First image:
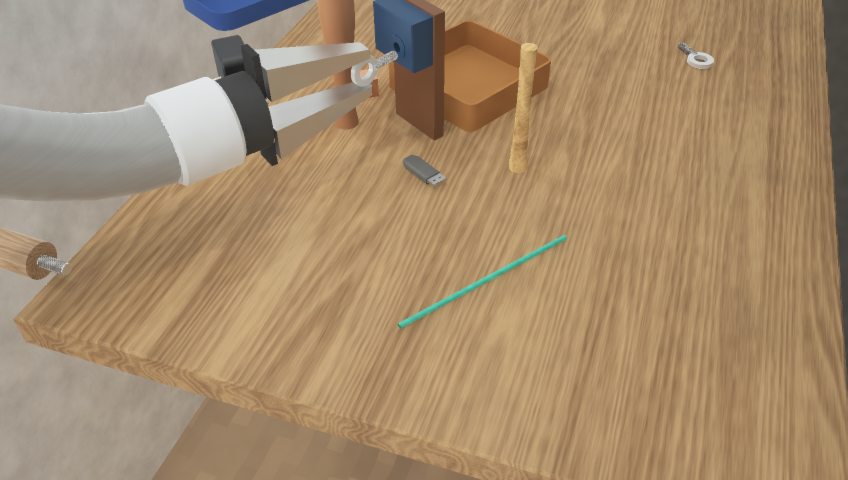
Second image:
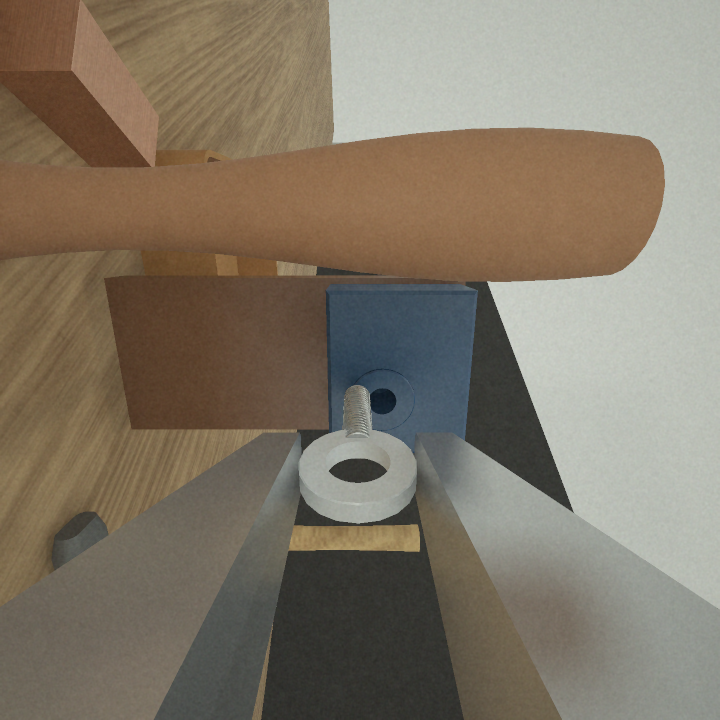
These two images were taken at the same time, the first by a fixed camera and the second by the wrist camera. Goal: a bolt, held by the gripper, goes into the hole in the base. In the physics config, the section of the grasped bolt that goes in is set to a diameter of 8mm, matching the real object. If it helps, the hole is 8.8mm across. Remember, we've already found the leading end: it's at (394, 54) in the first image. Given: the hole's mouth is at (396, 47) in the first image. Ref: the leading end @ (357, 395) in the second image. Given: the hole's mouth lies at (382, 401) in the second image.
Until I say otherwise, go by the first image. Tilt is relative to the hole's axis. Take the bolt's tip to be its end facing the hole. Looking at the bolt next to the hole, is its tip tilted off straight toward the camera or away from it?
Its tip is tilted off away from the camera.

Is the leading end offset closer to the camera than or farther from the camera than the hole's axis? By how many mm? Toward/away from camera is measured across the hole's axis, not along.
6.3 mm farther

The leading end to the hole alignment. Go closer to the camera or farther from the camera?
Closer

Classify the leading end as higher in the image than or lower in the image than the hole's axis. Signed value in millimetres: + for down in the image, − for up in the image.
5.1

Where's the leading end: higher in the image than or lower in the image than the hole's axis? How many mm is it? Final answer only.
5.1 mm lower
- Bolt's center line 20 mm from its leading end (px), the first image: (377, 63)
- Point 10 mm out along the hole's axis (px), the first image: (387, 51)
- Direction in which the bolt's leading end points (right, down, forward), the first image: [0.69, -0.49, 0.53]
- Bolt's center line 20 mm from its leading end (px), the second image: (357, 432)
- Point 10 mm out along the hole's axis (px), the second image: (384, 414)
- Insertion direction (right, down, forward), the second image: [0.00, -0.28, 0.96]
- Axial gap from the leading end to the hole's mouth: 0.7 mm
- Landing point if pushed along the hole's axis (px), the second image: (357, 394)
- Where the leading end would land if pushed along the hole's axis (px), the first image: (395, 54)

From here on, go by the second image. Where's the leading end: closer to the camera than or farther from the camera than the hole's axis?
Closer
